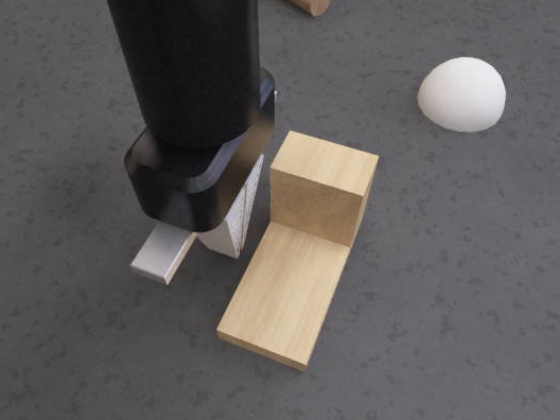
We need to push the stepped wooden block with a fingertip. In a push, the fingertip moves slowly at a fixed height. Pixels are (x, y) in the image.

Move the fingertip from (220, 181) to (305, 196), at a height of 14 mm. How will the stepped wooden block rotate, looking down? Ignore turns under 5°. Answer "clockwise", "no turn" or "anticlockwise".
clockwise
